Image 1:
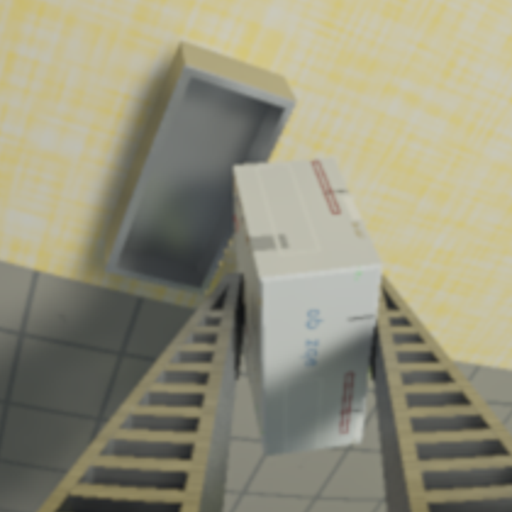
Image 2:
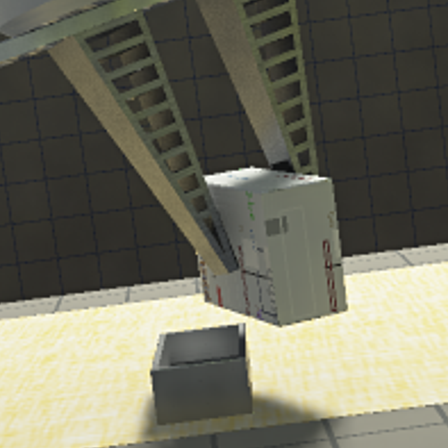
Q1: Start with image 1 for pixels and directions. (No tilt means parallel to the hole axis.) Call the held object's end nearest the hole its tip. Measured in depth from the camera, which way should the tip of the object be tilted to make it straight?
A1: Away from the camera
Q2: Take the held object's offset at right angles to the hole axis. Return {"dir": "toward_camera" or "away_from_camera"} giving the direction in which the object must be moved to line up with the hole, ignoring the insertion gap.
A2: {"dir": "toward_camera"}
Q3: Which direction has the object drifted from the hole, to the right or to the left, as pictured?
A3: It has drifted to the right.
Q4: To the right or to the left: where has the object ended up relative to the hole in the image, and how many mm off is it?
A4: To the right, 17.4 mm
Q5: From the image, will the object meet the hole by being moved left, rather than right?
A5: Yes
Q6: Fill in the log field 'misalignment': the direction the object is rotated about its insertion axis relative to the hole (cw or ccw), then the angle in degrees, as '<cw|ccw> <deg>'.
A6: ccw 24.4
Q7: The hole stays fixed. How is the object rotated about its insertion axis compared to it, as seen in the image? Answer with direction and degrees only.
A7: counterclockwise 24.4 degrees
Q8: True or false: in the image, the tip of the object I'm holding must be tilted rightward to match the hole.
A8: False
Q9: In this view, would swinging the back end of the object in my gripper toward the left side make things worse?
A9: Yes
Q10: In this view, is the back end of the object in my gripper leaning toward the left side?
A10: Yes
